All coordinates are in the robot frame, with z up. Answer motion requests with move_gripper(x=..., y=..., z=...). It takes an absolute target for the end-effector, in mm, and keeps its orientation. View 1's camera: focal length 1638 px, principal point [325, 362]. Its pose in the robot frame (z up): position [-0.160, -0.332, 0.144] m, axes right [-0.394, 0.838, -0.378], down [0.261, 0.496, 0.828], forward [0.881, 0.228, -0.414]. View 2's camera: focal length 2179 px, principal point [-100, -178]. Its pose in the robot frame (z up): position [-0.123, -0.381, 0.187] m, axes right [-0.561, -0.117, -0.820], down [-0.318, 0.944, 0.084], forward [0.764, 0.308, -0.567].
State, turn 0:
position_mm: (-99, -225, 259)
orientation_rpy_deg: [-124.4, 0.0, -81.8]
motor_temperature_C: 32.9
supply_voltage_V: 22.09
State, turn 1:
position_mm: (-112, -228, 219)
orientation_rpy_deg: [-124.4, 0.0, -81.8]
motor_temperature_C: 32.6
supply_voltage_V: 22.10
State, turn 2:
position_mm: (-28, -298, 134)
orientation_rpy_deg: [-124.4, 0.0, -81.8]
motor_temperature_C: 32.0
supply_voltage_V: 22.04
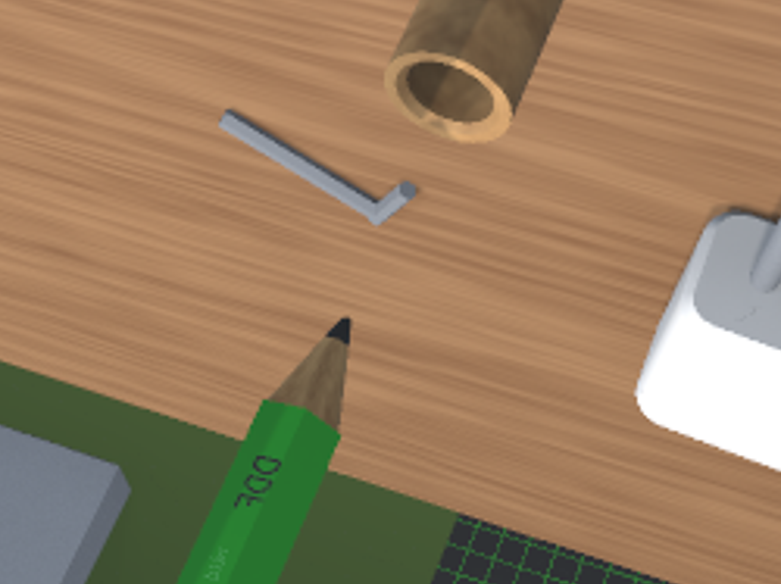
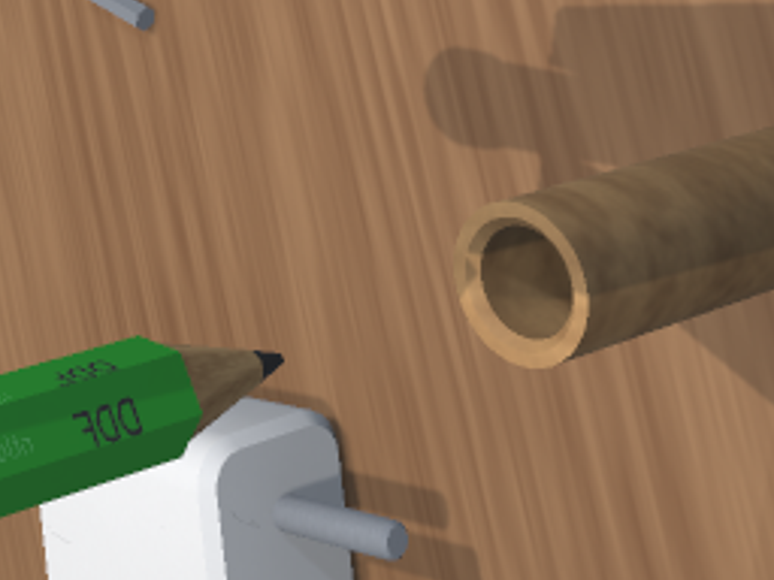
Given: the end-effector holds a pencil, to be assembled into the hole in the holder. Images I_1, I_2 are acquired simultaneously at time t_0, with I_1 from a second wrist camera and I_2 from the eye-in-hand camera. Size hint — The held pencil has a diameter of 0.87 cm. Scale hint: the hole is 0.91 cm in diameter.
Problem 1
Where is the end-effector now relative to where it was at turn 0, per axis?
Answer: (71, -73, -125)

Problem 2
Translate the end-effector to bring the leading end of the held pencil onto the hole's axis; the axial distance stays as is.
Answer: move_gripper(x=-28, y=-298, z=134)
